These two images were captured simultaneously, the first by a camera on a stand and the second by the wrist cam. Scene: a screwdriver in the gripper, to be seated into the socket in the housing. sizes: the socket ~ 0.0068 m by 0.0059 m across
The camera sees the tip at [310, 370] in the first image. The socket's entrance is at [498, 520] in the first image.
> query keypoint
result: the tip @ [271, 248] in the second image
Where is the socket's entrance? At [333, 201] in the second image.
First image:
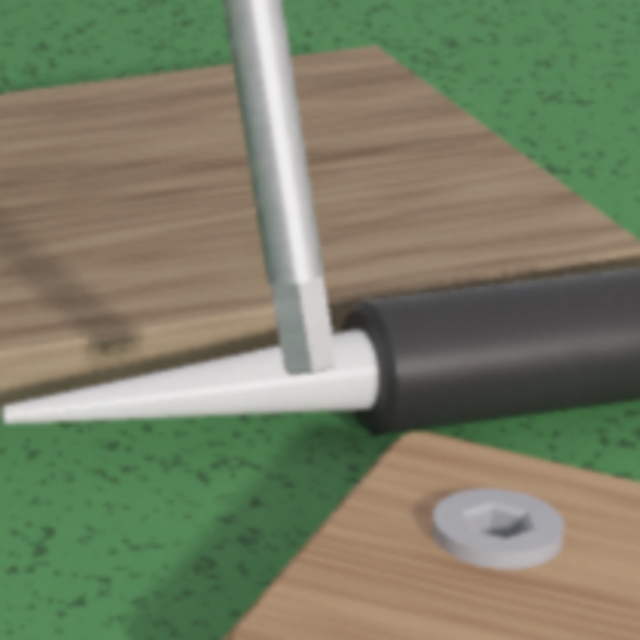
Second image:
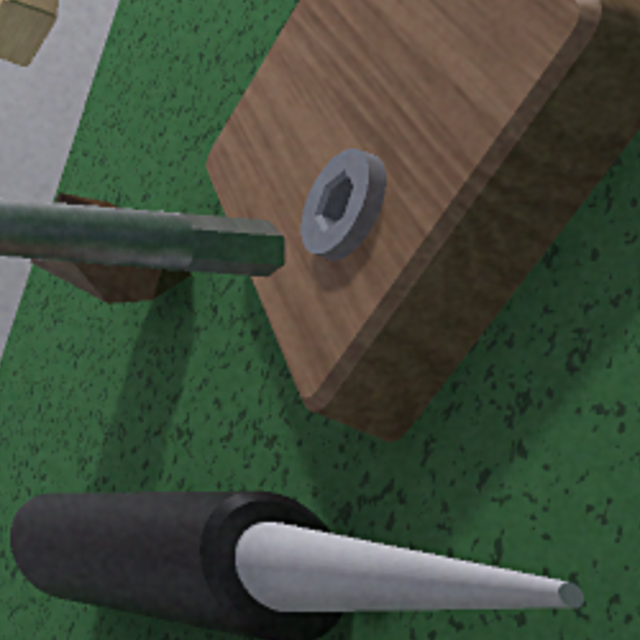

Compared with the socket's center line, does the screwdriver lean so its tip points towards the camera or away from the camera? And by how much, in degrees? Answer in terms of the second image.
away, 13°
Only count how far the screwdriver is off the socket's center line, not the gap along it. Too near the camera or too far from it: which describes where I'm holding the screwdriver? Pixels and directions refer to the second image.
Too near the camera.
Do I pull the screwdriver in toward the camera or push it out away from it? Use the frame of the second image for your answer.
Push it out away from the camera, 21 mm.
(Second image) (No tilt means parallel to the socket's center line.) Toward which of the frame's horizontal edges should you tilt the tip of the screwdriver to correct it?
Toward the bottom edge
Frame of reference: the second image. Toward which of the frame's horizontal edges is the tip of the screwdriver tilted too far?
Toward the top edge
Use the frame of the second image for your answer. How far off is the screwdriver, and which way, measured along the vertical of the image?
8 mm toward the bottom
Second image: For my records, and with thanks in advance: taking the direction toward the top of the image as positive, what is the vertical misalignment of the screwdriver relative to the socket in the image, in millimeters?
-8 mm
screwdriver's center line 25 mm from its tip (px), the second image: [39, 230]
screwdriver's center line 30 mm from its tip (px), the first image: [266, 90]
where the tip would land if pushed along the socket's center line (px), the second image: [394, 295]
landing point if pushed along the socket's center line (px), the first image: [302, 474]
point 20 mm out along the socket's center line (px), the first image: [515, 350]
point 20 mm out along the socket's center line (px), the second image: [165, 139]
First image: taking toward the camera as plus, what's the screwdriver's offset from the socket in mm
-6 mm
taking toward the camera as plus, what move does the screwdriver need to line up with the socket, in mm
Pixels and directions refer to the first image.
+6 mm
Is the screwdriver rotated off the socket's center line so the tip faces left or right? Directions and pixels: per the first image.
right
